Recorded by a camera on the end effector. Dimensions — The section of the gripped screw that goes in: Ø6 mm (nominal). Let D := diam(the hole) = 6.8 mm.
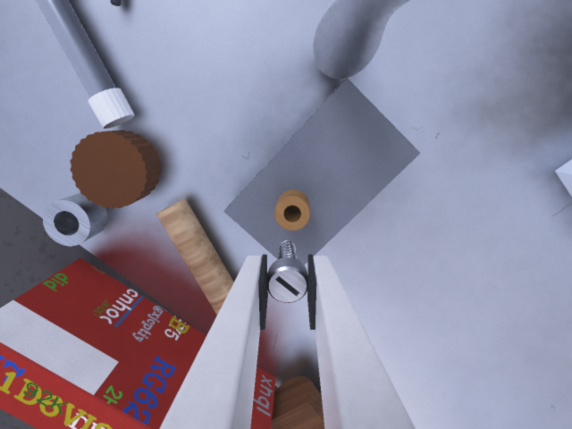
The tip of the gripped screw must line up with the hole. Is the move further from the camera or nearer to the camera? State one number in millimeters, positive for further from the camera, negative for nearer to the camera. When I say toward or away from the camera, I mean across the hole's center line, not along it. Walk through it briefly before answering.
Tip at (287, 248), hole at (292, 213)
Gap along the axis ≈ 21.8 mm
Pushed straight in, it lands at (289, 229)
Its miss has a component of 15.5 px further from the camera
Scale that way ≈ 2.49 px/mm
Offset = 15.5 / 2.49 = 6.2 mm
So: -6.2
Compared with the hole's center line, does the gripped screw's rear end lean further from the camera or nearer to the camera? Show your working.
Tip at (287, 248)
20 mm back along its center line: (287, 279)
If it were straight, that would be at (284, 273)
The difference has a component of 6.3 px further from the camera
At about 3.31 px/mm, that's 6.3 / 3.31 = 1.9 mm
Its rear end leans asin(1.9 / 20) = 5° that way, so its tip points nearer to the camera
So: further
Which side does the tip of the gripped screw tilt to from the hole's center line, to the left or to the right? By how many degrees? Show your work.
Tip at (287, 248)
20 mm back along its center line: (287, 279)
If it were straight, that would be at (284, 273)
The difference has a component of 3.7 px to the right
At about 3.59 px/mm, that's 3.7 / 3.59 = 1.0 mm
Its rear end leans asin(1.0 / 20) = 3° that way, so its tip points to the left
So: 3° left
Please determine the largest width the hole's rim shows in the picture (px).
18
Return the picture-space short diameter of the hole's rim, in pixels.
17
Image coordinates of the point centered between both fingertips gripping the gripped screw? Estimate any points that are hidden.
(287, 276)
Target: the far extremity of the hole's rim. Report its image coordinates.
(291, 222)
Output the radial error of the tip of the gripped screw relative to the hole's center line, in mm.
6.2
